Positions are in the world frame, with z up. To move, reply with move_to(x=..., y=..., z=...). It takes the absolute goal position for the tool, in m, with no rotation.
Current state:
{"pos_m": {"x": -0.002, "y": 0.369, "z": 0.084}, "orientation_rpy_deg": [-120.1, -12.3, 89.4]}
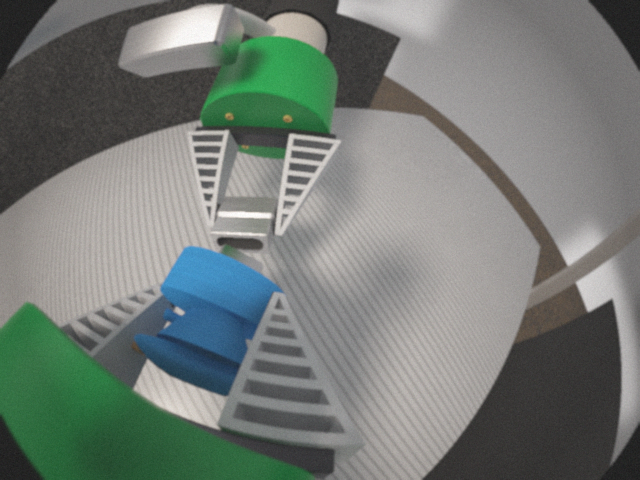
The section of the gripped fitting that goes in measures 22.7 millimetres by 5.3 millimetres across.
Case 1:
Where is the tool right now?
{"x": -0.002, "y": 0.369, "z": 0.084}

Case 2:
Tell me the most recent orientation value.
[-120.1, -12.3, 89.4]
